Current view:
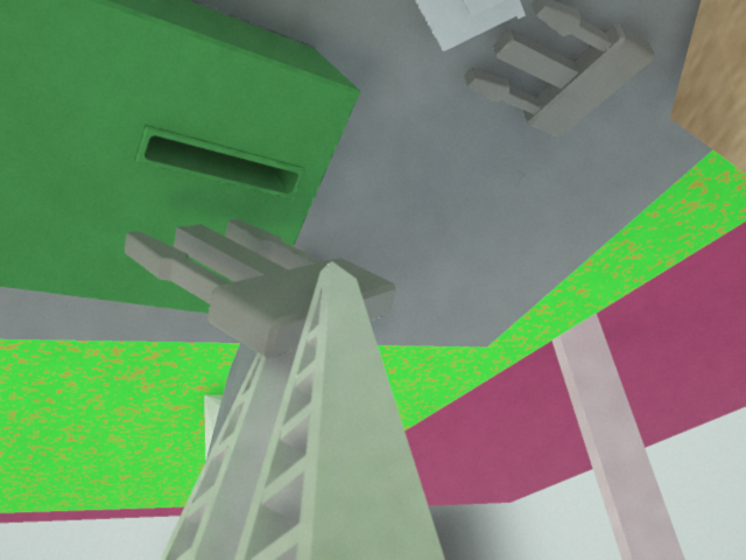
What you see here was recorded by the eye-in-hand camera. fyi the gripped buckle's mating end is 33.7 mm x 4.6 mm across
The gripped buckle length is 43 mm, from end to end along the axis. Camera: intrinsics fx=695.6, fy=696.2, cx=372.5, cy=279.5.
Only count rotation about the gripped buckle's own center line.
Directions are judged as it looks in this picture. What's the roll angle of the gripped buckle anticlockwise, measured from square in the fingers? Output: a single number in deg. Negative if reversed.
8
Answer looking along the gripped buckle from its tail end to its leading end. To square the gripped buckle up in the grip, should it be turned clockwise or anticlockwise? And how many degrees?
Clockwise, 8°
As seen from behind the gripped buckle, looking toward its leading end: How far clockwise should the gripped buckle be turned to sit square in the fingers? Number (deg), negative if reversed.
8
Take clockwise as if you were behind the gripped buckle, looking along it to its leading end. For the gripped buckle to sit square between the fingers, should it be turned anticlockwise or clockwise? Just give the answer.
Clockwise
